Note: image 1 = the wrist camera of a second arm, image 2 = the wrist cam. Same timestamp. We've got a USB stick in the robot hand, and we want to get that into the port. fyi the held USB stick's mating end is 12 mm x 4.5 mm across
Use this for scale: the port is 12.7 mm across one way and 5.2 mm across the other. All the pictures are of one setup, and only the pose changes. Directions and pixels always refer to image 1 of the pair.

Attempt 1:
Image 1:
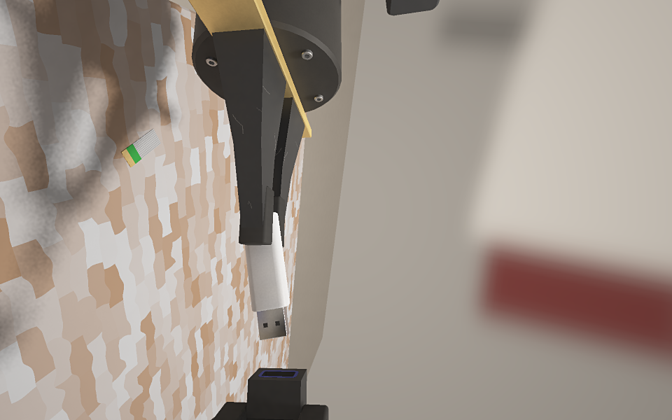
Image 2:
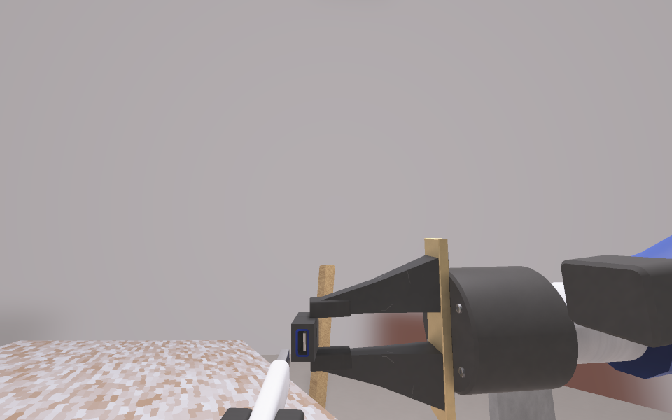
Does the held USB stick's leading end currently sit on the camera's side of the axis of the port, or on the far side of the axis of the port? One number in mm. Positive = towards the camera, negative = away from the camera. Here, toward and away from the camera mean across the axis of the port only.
-7.7

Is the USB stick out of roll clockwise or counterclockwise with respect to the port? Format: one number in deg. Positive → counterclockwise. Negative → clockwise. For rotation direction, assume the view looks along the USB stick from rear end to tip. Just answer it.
-1

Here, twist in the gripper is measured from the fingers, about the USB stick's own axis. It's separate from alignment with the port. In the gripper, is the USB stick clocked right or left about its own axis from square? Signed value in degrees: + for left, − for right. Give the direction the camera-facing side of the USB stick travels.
0

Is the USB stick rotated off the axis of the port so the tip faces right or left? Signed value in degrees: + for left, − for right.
-9

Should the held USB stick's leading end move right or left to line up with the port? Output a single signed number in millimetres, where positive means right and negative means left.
2.1

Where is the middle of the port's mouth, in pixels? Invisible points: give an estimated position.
(278, 373)

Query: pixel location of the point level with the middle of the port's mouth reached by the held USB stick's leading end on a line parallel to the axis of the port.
(273, 367)

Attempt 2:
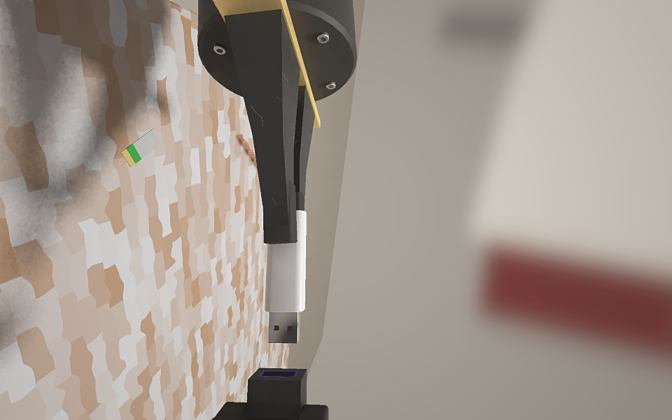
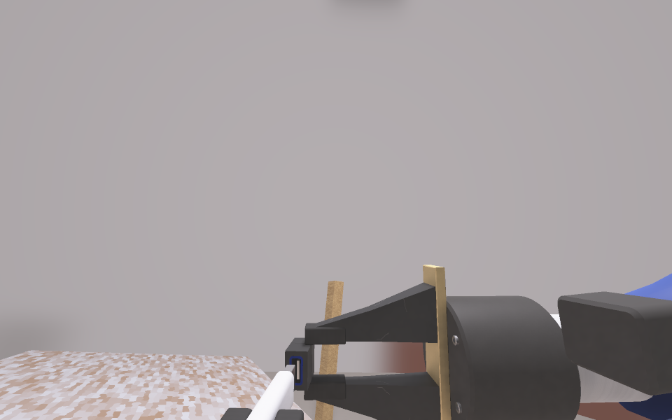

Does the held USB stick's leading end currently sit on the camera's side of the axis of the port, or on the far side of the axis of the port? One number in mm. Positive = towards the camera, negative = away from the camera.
0.5

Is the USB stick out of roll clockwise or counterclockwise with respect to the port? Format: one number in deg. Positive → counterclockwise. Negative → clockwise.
0

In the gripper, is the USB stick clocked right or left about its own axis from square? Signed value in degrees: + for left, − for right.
0

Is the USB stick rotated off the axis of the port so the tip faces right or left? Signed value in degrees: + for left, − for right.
0

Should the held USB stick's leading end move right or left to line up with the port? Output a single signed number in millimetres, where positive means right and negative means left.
-1.7

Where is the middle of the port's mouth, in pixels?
(278, 373)

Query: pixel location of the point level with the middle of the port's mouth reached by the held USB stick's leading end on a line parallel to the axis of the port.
(283, 374)
